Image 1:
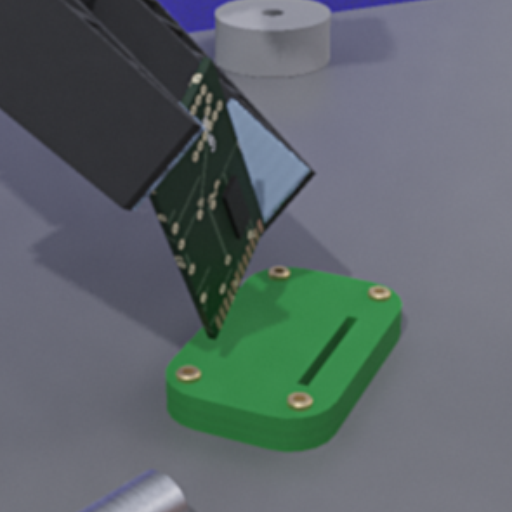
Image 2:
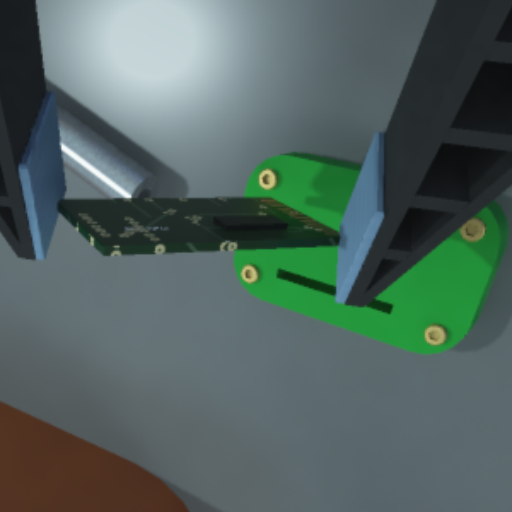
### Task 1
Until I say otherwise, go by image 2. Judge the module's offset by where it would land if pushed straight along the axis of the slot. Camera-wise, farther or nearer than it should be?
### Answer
Nearer
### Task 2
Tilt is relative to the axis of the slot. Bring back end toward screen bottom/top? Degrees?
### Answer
Toward screen bottom, 19°
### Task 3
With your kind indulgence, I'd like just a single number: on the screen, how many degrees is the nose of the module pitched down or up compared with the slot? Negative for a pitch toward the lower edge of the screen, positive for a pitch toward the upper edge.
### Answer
-19°
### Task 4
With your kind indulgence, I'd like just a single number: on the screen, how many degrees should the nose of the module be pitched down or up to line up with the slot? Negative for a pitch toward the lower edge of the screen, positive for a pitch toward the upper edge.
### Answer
+19°
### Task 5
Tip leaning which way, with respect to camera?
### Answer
Toward the camera.
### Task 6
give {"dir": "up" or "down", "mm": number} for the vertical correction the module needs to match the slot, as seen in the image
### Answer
{"dir": "down", "mm": 15.4}
